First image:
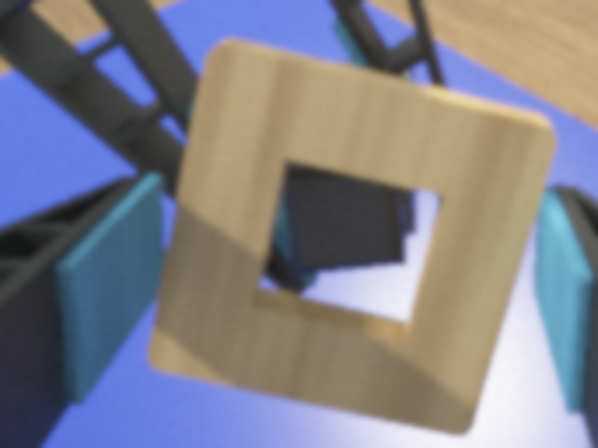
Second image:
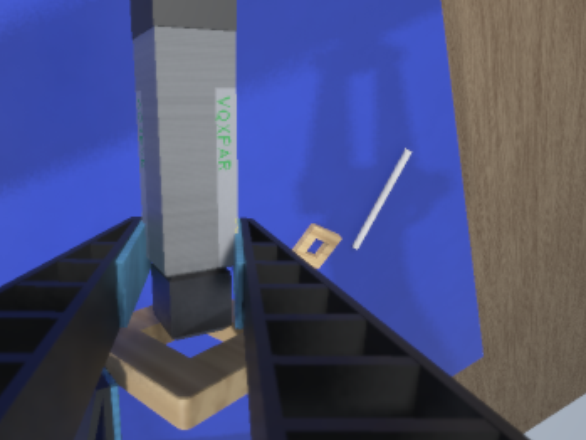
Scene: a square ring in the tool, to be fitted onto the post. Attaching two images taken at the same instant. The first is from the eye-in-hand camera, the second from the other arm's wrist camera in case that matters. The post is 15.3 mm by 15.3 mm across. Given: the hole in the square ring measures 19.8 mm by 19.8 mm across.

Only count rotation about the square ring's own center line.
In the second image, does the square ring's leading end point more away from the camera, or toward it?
Toward
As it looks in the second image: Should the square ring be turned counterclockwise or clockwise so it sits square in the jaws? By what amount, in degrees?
Clockwise, 12.7 deg
